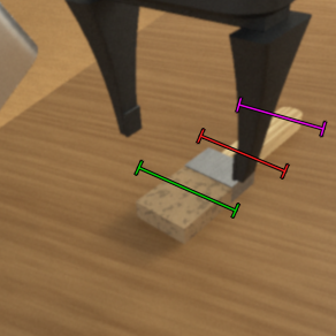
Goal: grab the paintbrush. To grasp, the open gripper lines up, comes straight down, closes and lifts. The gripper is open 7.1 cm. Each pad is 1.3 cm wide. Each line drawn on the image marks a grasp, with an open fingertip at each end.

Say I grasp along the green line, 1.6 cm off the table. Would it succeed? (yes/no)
no
